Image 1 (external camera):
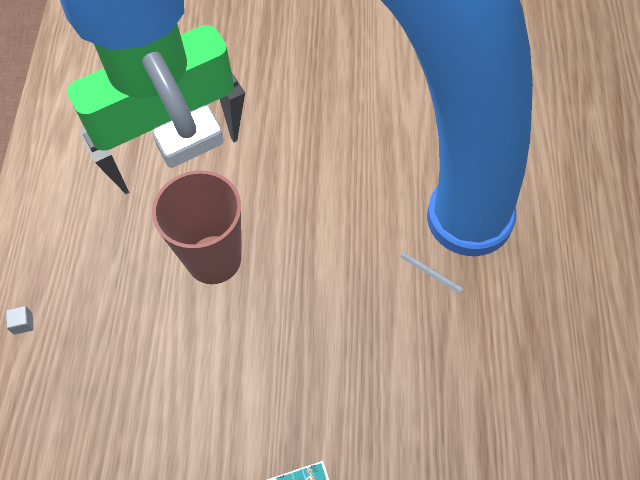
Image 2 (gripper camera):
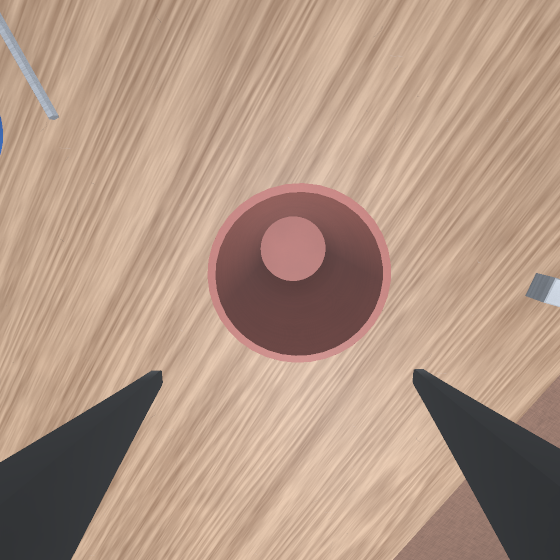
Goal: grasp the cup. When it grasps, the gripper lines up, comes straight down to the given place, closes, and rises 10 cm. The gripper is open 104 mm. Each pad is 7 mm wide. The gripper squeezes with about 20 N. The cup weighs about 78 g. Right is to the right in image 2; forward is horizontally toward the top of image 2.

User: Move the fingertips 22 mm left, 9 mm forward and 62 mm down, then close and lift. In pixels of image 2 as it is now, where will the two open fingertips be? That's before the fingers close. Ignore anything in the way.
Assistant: (163, 309) and (335, 308)

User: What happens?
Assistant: A finger hits the cup on the way in.

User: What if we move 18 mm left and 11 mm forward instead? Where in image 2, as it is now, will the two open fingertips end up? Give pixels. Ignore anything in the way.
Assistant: (115, 352) and (369, 351)

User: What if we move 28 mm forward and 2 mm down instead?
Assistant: (157, 310) and (417, 308)

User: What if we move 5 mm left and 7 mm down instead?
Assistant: (157, 367) and (394, 366)

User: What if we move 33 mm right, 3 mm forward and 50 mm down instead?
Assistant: (252, 326) and (436, 325)

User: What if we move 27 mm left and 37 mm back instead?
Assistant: (109, 451) and (343, 451)

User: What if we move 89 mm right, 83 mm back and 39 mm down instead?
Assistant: (347, 470) and (525, 470)

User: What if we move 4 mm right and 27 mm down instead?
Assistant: (190, 348) and (398, 346)

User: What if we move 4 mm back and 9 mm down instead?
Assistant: (170, 375) and (404, 374)
